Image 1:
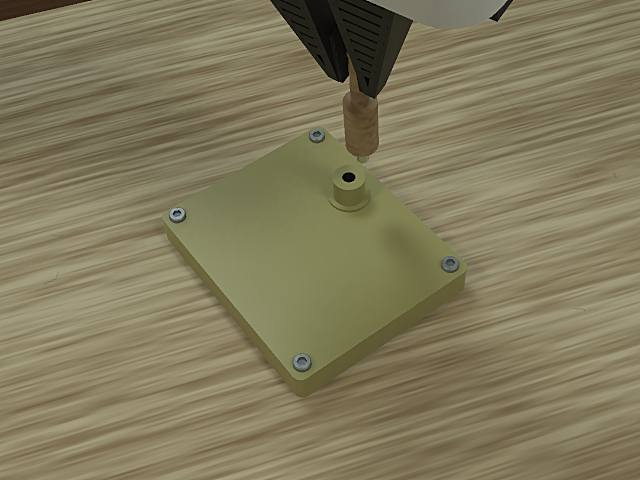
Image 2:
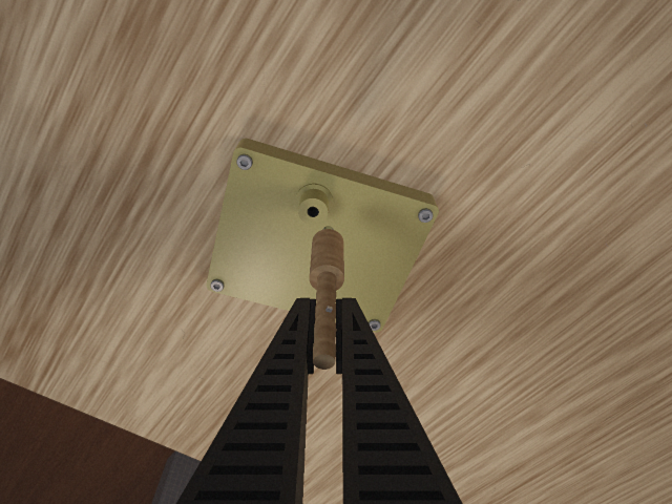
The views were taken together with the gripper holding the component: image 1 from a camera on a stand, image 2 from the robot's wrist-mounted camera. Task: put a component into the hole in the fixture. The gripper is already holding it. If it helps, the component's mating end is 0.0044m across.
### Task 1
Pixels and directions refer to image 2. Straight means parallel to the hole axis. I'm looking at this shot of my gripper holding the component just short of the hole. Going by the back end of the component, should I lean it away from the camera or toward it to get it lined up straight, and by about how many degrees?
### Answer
Toward the camera, 3°
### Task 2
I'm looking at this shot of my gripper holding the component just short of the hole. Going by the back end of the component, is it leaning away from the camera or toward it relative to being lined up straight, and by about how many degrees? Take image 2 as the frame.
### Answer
Away from the camera, 3°
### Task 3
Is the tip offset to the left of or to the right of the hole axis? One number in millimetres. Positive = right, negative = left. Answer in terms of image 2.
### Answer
6.9
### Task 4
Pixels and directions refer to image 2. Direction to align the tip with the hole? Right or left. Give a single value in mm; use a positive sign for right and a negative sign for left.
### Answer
-6.9
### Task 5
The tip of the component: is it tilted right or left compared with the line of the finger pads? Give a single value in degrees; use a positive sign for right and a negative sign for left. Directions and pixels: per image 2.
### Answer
0
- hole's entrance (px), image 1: (348, 177)
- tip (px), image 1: (362, 159)
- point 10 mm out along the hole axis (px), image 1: (348, 159)
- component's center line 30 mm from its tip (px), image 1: (360, 104)
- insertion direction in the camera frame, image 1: [0.04, 0.60, 0.80]
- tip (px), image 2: (328, 229)
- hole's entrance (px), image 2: (312, 211)
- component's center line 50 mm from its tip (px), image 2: (325, 316)
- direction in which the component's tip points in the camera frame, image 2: [0.00, -0.57, 0.82]
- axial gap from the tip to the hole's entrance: 15.0 mm
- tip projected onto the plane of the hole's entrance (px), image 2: (329, 212)
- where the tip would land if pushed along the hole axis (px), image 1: (363, 185)
